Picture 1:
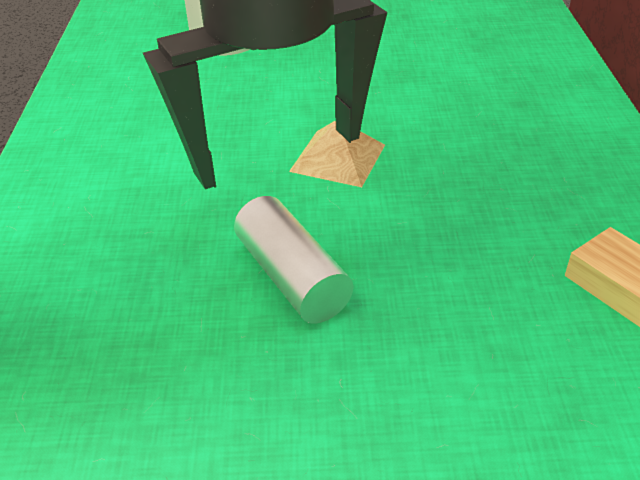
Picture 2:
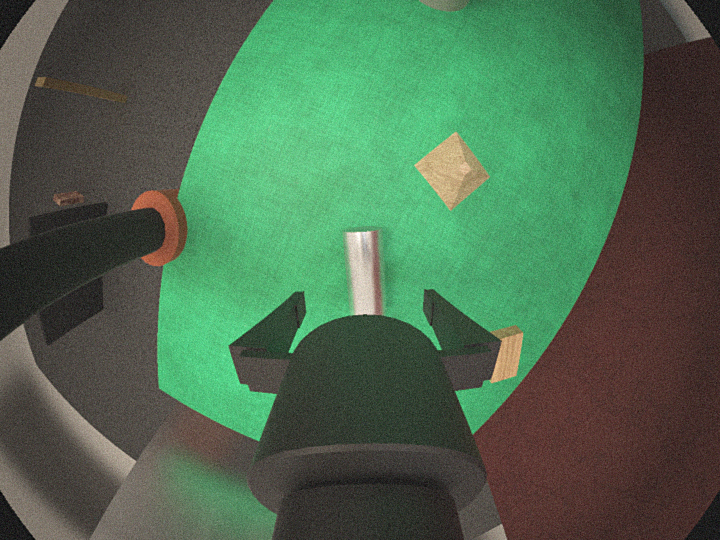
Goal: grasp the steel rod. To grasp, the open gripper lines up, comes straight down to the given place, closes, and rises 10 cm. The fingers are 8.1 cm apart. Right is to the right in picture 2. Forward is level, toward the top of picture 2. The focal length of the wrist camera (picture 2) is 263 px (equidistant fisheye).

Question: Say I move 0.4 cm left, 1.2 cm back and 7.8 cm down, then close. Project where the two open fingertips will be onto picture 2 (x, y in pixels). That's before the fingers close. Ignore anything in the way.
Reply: (317, 280) and (400, 278)

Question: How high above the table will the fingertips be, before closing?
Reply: 1.4 cm

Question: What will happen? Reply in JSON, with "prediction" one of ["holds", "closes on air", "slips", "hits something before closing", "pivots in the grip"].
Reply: {"prediction": "holds"}
